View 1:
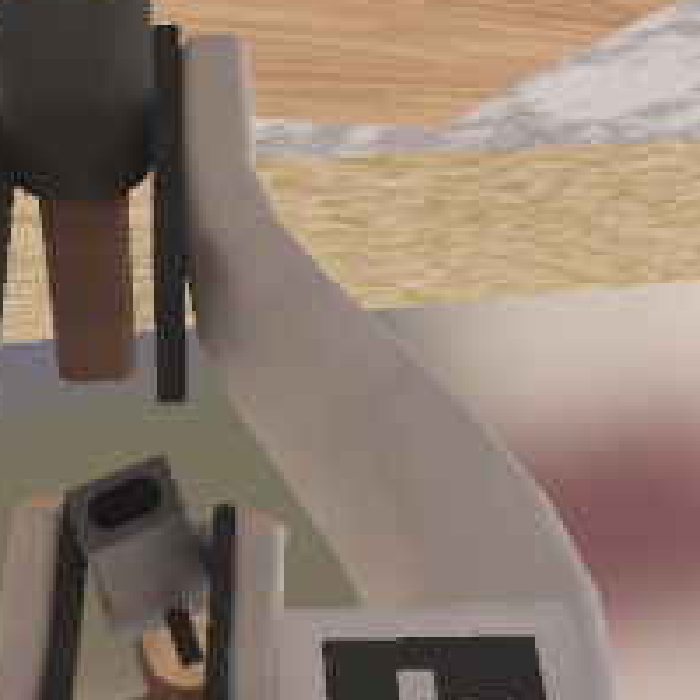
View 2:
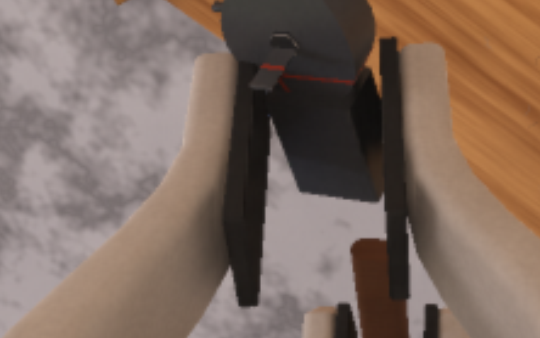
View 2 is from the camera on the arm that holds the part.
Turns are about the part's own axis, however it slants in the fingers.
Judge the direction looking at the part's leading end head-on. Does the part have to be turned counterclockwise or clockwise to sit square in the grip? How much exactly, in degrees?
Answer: Clockwise, 22.8°
